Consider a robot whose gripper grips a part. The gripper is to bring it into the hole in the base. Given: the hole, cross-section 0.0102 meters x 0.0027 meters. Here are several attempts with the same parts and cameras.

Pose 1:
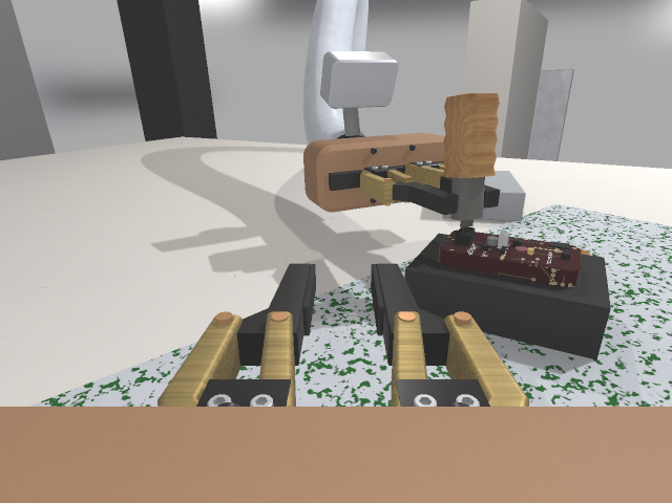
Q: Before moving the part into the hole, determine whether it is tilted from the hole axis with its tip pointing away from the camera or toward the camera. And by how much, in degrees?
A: Toward, 7°
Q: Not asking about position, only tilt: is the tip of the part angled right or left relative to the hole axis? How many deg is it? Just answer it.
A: Right, 3°
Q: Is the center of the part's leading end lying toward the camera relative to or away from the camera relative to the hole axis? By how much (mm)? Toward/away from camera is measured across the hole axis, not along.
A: Away, 3.4 mm
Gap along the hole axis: 1.3 mm

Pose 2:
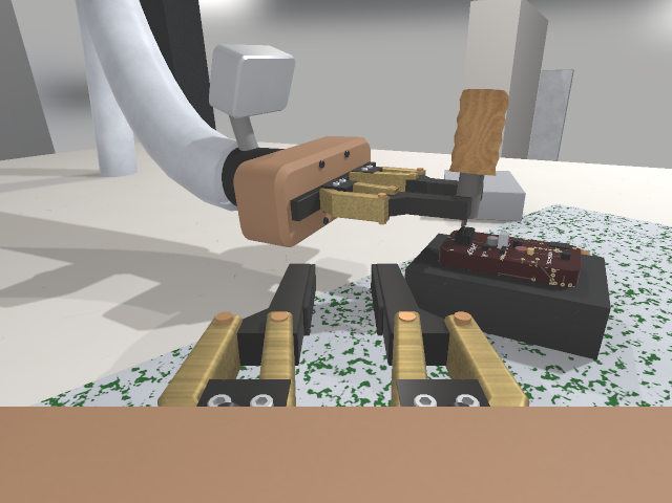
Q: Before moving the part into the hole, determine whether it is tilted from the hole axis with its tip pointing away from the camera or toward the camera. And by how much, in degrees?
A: Toward, 11°
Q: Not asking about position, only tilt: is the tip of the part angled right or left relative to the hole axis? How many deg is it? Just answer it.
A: Left, 4°
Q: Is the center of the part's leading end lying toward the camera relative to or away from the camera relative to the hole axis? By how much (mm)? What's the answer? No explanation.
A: Toward, 1.1 mm
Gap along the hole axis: 3.4 mm

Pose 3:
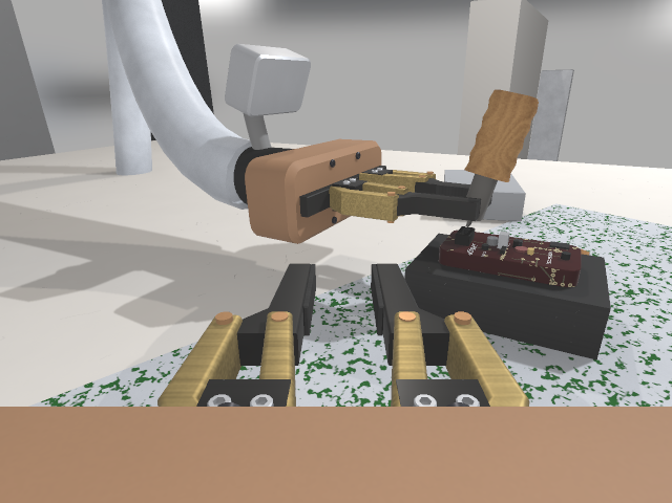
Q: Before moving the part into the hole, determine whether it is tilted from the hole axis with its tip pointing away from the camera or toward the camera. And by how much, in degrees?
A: Toward, 8°
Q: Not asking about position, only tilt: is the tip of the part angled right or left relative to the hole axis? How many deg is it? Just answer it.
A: Left, 14°
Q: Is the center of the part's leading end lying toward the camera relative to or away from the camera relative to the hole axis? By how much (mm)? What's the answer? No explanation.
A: Away, 0.8 mm
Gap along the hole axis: 3.1 mm

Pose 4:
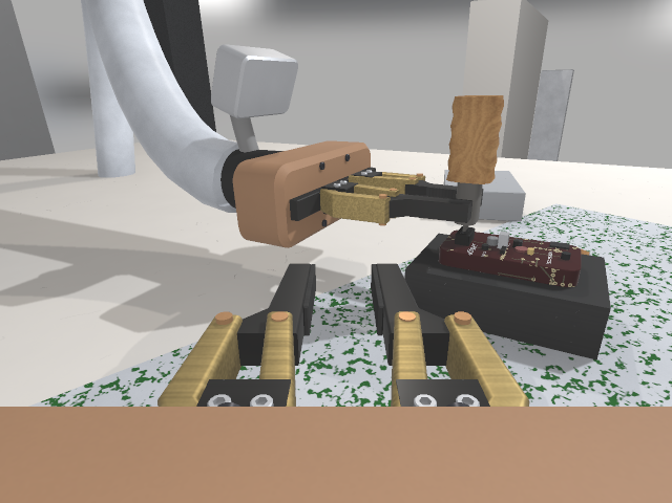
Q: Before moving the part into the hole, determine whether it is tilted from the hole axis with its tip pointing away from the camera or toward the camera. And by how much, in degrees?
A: 0°
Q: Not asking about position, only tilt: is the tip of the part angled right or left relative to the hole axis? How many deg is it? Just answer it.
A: 0°
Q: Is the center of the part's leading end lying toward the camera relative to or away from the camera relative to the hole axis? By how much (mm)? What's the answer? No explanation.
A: 0.0 mm
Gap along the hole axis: 0.9 mm

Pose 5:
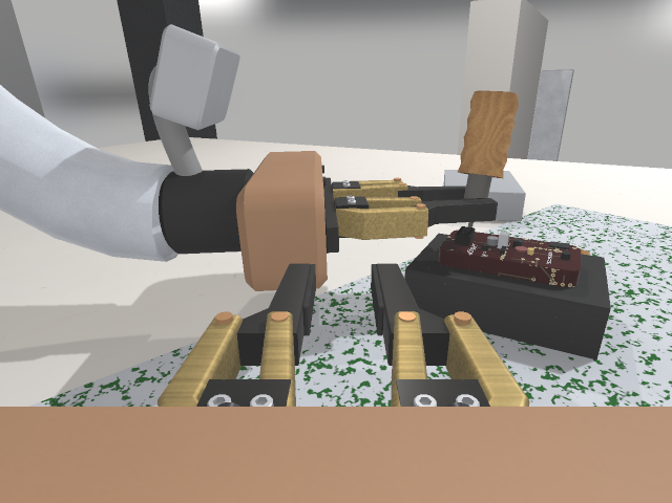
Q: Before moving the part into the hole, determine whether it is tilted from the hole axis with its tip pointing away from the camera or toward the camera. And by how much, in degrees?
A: Toward, 13°
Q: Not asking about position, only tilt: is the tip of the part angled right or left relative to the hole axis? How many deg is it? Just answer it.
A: Left, 5°
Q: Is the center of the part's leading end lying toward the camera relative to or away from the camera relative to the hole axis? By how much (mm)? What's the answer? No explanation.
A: Toward, 0.2 mm
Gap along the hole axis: 2.6 mm

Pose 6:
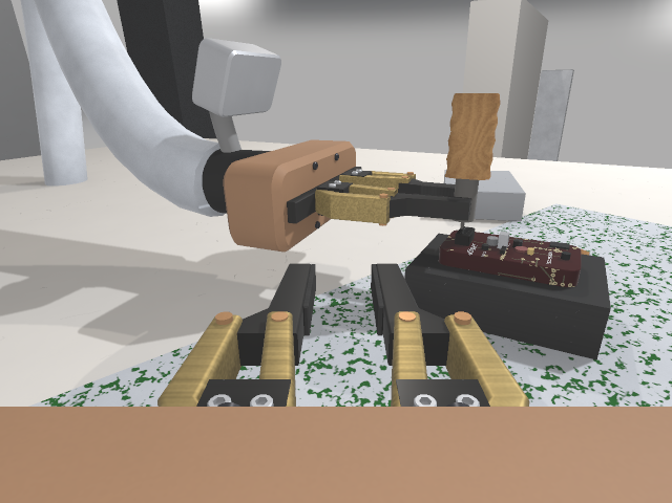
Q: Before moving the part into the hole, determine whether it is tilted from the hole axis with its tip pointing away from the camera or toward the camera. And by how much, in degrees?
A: Toward, 4°
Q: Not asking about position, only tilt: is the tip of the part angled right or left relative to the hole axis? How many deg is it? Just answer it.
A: Left, 1°
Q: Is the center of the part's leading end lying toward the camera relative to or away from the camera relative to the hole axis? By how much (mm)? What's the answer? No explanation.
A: Away, 0.4 mm
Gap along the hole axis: 1.9 mm

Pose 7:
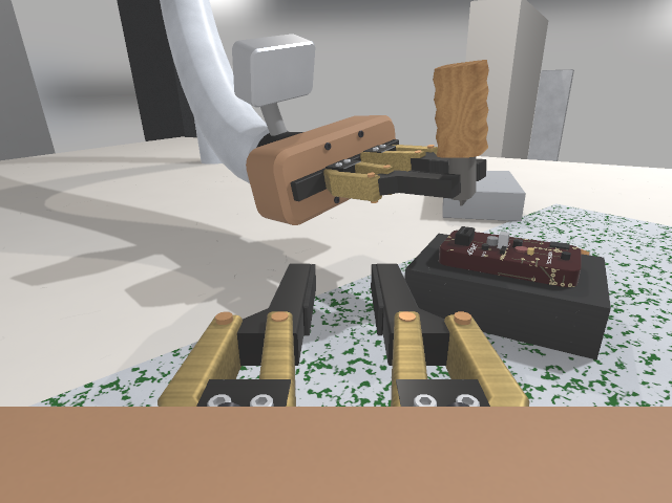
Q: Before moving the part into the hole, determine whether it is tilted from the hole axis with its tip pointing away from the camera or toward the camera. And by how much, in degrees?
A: Away, 6°
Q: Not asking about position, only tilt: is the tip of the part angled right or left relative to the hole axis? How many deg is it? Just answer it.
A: Right, 6°
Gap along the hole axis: 17.0 mm
